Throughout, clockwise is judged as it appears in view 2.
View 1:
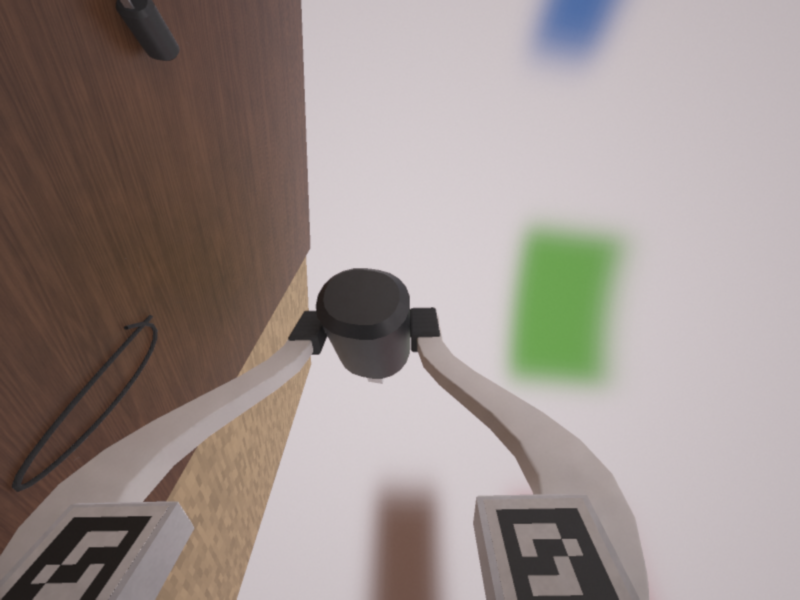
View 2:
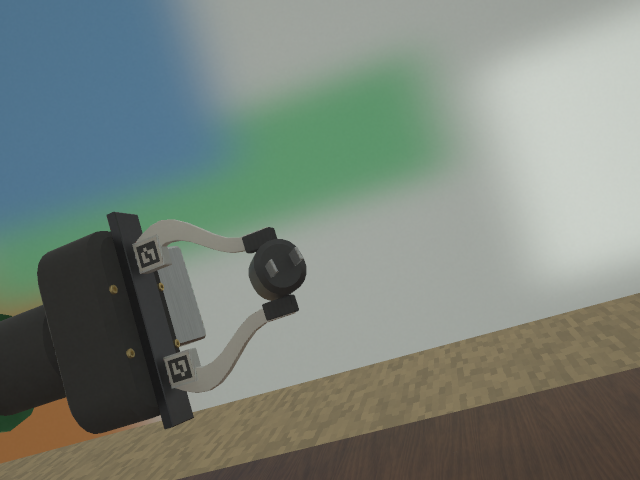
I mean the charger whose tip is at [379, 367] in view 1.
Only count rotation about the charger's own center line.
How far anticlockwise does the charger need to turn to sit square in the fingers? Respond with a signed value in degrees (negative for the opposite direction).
-10.9
